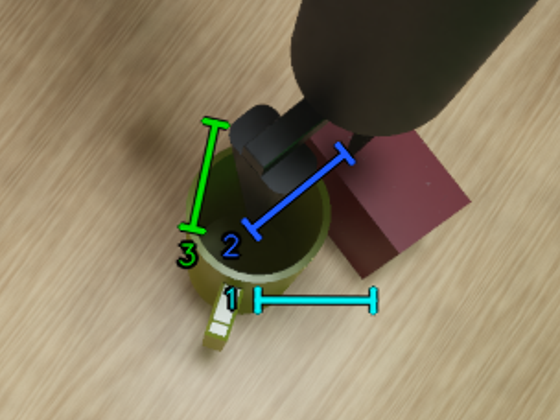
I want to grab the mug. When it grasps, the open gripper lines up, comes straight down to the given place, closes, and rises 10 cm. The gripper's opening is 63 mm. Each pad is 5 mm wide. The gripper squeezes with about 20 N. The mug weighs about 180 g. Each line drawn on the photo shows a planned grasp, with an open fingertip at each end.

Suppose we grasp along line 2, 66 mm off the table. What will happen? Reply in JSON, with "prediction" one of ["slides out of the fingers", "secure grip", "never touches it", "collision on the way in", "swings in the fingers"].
{"prediction": "secure grip"}
